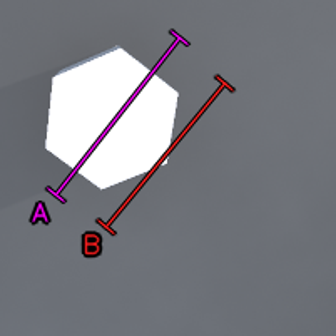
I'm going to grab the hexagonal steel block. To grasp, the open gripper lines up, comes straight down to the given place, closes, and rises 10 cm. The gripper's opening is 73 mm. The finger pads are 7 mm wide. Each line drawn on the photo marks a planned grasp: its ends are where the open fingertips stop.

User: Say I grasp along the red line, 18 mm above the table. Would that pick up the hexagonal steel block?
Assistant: No.
